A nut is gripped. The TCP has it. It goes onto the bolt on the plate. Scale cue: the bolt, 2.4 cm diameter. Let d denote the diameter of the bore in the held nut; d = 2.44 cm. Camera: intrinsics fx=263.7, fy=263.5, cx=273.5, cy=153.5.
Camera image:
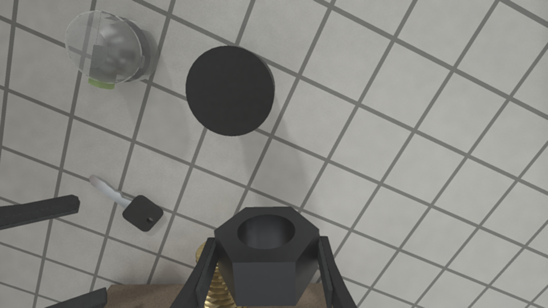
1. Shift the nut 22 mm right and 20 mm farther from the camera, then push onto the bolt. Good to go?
Not yet. That move goes the wrong way. Shift the nut 22 mm left and 20 mm farther from the camera. Then guide it straight on.
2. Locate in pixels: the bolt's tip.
(218, 249)
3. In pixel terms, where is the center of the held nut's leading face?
(268, 269)
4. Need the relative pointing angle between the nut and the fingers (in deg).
90
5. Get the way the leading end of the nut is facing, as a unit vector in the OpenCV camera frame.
[0.03, 0.95, 0.32]
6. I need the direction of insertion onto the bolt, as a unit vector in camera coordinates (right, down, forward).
[0.03, 0.95, 0.32]
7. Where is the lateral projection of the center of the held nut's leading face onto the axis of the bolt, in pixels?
(218, 246)
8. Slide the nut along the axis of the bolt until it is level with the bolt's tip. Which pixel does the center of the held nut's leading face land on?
(268, 272)
